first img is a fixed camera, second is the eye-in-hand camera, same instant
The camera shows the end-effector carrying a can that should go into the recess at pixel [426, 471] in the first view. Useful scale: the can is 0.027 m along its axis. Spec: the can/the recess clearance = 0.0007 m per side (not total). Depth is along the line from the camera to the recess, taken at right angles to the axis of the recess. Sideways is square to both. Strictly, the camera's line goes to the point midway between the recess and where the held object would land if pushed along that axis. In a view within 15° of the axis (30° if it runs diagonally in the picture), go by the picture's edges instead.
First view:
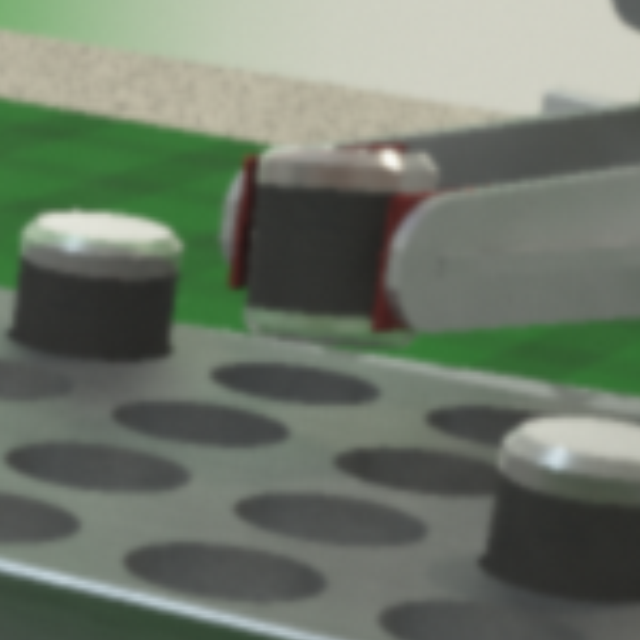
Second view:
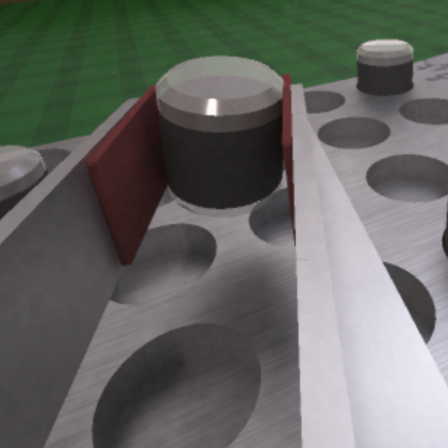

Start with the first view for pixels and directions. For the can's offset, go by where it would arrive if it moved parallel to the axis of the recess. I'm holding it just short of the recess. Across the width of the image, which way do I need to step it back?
To the right.
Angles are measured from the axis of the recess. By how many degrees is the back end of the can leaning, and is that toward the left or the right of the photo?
2.6°, toward the left.
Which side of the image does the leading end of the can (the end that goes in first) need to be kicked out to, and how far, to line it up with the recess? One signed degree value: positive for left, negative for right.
2.6°
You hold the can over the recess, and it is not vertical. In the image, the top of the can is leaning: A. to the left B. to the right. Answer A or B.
A
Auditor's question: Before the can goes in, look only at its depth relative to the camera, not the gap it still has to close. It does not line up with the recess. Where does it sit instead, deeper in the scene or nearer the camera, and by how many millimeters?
Deeper in the scene, 8.1 mm
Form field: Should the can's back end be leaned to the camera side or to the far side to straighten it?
The back end should be leaned 9.4° to the camera side.
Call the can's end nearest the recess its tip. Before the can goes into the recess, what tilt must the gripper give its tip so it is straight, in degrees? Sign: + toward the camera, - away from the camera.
-9.4°
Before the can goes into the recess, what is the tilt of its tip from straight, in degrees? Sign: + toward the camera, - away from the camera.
+9.4°
